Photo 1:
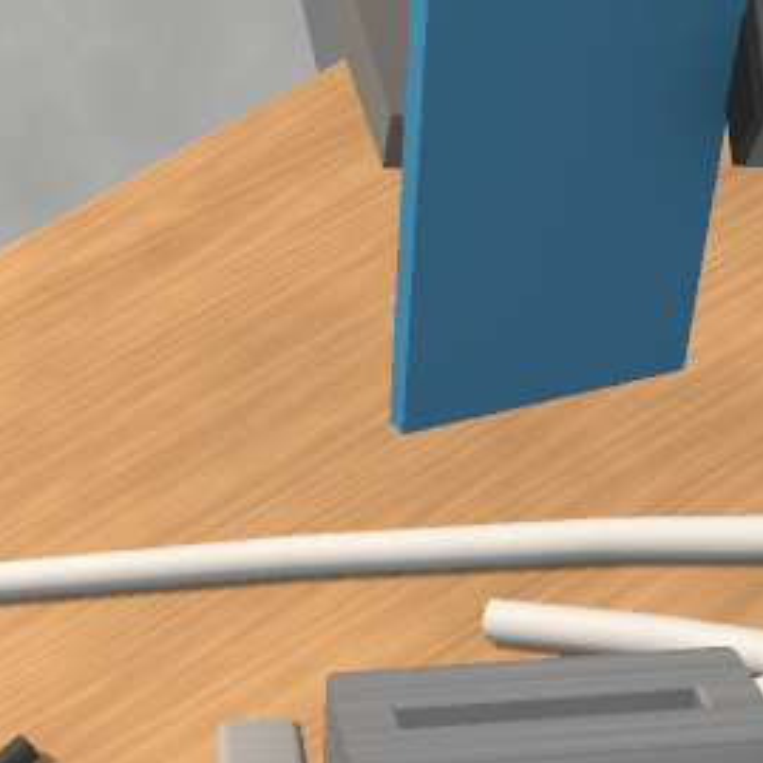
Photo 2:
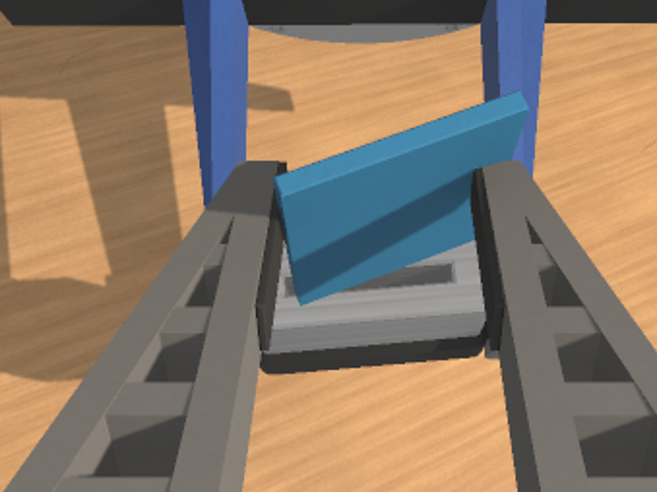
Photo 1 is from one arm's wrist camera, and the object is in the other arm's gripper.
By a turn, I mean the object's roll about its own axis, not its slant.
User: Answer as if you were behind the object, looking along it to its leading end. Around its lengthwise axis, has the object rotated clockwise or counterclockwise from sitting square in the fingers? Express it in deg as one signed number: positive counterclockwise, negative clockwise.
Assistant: +22
